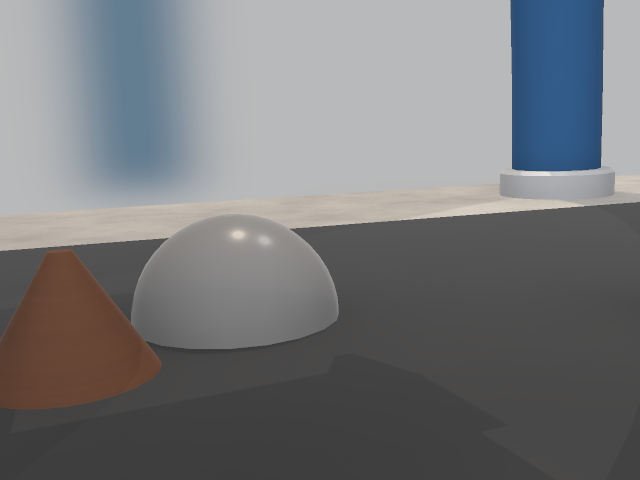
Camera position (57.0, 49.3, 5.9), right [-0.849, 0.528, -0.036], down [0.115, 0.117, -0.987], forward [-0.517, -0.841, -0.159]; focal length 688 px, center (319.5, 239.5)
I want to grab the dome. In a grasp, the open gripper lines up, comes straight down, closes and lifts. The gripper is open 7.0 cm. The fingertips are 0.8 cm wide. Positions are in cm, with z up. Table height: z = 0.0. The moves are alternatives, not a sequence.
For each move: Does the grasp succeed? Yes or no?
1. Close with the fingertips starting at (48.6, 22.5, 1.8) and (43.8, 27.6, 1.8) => No
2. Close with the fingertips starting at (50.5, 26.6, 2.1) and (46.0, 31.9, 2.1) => No
